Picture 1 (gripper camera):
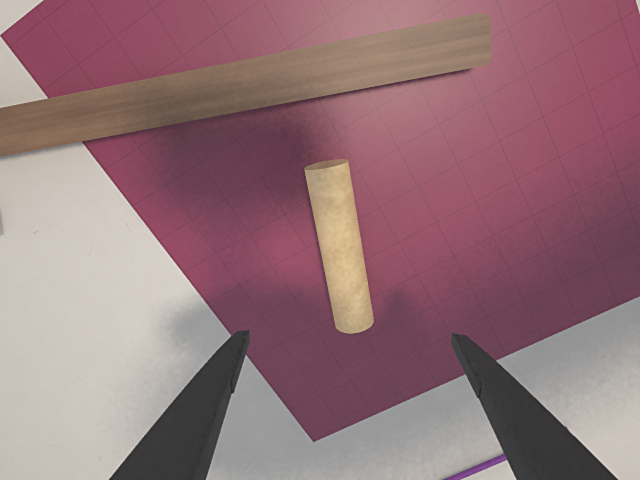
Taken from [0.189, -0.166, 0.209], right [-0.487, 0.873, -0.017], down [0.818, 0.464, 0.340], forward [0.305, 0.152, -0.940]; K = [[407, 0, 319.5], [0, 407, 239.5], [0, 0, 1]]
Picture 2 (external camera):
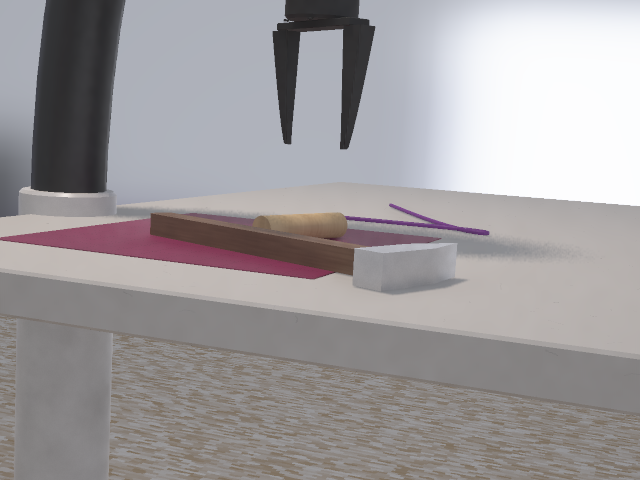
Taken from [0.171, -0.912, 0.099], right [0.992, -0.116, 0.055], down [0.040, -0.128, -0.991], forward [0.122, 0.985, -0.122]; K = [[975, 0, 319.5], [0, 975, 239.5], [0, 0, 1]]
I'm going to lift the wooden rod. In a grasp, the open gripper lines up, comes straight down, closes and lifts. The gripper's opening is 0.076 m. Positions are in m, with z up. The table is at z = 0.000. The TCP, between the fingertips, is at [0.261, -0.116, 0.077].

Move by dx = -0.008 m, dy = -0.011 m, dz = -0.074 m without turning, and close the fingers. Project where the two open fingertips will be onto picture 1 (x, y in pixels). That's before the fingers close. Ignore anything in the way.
[263, 238] and [404, 240]

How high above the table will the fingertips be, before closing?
0.003 m

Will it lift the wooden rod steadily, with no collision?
Yes
